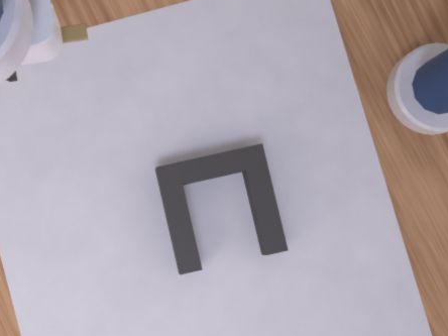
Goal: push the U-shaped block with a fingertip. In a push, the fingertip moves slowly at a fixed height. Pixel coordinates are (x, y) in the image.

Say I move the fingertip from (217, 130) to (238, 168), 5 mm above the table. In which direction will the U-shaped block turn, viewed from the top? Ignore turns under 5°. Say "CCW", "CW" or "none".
CW
